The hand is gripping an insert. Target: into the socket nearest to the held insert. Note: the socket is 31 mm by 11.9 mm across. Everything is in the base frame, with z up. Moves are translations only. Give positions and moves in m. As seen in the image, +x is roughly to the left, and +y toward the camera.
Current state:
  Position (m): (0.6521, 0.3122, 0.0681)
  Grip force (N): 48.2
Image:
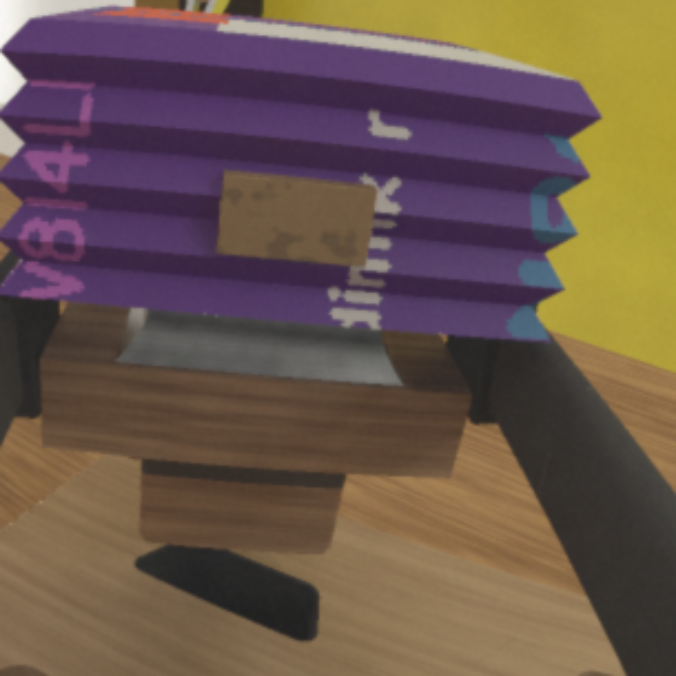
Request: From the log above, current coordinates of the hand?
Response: (0.6521, 0.3122, 0.0681)
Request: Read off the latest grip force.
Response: 48.2 N
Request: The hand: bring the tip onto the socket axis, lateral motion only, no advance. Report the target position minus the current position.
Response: (-0.0011, 0.0047, 0.0000)
